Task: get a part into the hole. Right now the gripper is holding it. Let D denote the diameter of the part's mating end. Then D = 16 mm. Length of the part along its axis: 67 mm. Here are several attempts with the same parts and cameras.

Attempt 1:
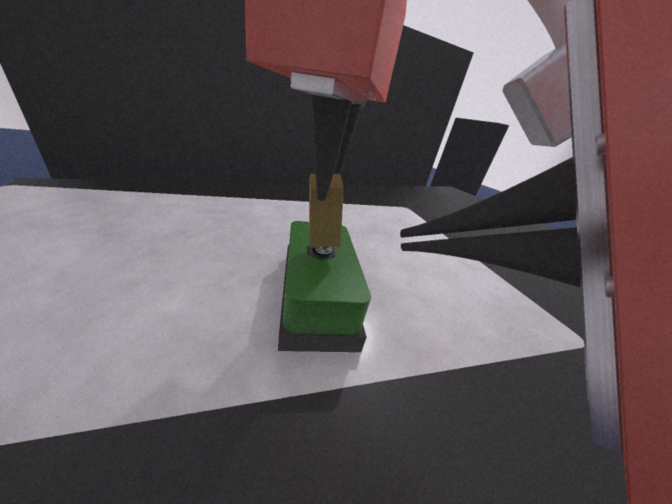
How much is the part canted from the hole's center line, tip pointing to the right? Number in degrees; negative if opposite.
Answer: +5.5
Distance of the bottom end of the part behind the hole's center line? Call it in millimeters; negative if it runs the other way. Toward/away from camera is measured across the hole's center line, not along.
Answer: -0.7
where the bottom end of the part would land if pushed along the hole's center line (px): [323, 251]
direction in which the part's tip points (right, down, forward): [-0.03, 0.72, 0.69]

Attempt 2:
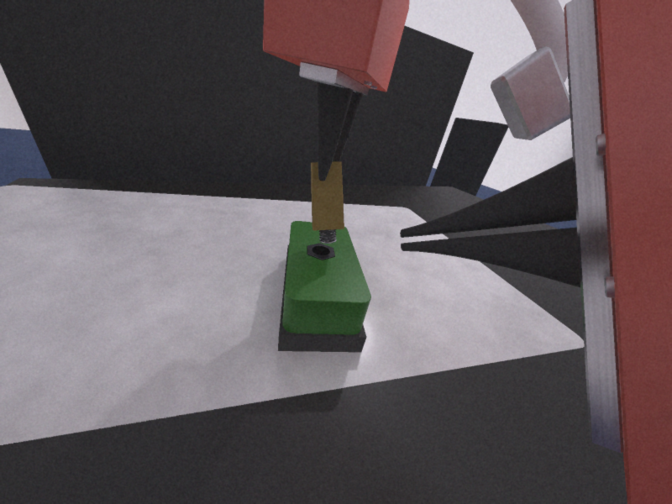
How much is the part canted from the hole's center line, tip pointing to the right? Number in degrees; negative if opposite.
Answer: +10.6
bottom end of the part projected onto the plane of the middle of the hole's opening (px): [326, 251]
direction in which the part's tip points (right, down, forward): [0.03, 0.94, 0.35]

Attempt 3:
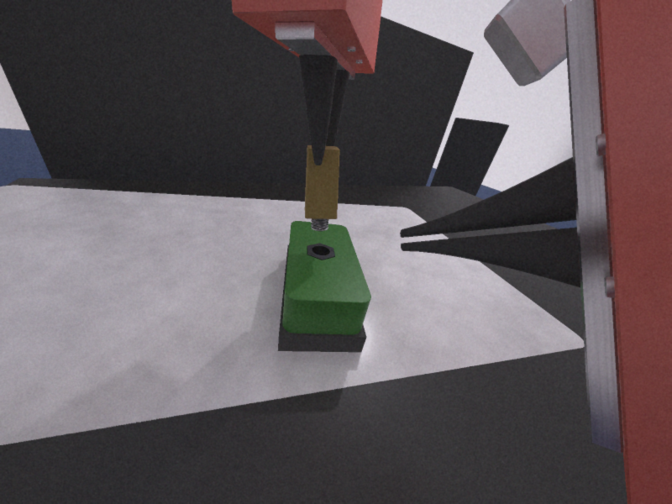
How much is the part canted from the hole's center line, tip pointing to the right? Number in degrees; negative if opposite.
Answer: +5.3
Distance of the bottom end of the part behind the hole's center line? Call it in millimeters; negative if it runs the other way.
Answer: +4.8
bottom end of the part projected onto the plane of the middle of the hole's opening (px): [316, 247]
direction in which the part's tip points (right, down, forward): [-0.05, 0.87, 0.50]

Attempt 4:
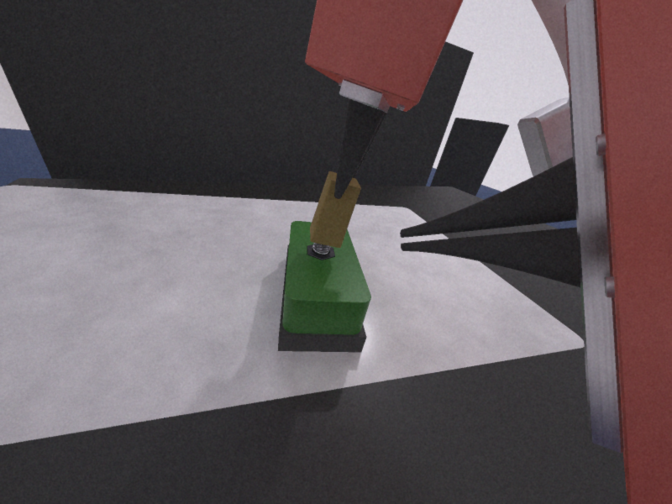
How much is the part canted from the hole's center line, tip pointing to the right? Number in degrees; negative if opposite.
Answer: -8.7
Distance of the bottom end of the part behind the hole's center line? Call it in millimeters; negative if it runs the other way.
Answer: -2.8
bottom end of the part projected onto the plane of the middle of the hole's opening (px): [320, 251]
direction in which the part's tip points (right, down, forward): [-0.29, 0.79, 0.54]

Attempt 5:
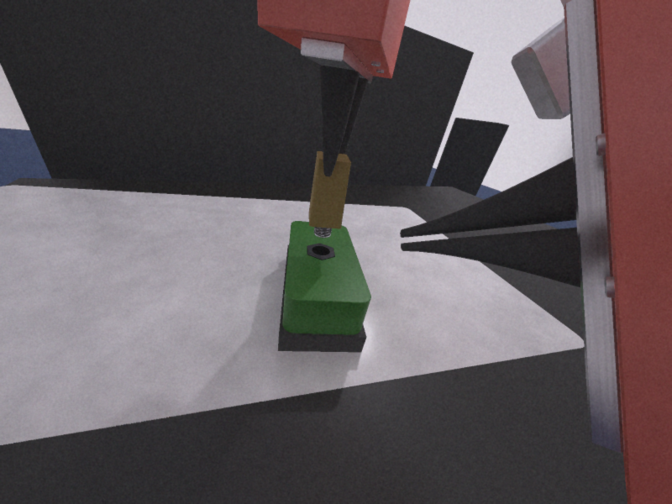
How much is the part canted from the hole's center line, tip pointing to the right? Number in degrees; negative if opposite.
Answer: +0.3
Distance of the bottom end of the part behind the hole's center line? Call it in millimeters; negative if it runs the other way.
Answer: +2.0
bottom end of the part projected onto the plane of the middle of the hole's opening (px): [320, 249]
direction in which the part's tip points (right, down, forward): [-0.14, 0.80, 0.58]

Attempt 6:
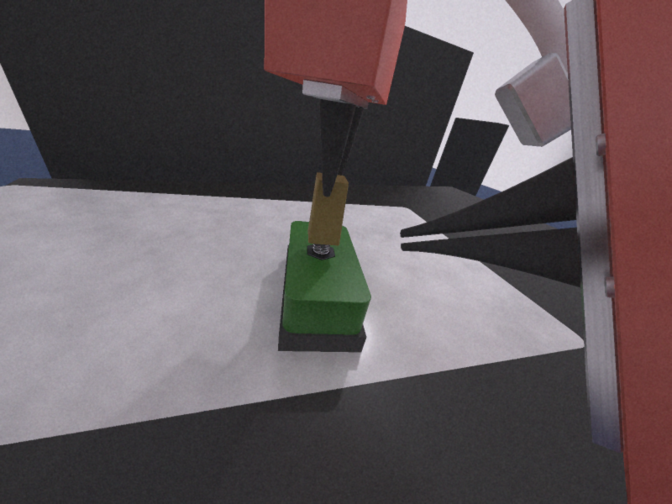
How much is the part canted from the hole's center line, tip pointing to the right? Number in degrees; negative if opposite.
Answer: 0.0
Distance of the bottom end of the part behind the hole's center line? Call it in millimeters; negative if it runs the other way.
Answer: 0.0
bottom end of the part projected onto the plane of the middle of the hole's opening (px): [320, 250]
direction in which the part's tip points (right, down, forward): [-0.14, 0.84, 0.52]

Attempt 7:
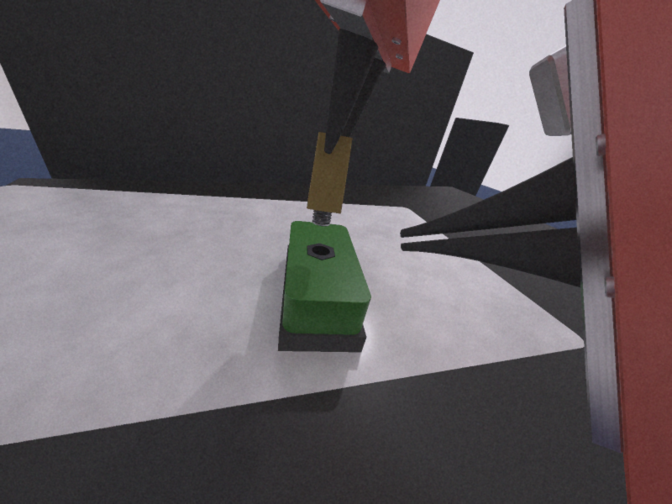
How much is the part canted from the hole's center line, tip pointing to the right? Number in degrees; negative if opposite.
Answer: -0.6
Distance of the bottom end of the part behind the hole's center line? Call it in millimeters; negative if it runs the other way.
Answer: -7.6
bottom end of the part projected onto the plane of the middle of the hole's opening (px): [316, 254]
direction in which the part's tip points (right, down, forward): [-0.16, 0.89, 0.42]

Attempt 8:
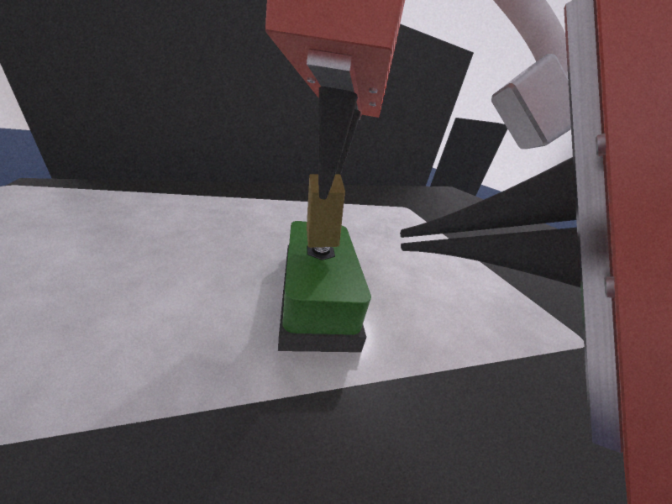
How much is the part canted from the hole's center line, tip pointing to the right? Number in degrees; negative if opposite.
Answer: +2.8
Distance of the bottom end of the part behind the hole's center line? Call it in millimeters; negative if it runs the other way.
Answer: +0.1
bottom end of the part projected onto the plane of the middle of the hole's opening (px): [321, 250]
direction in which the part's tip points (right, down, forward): [-0.07, 0.65, 0.75]
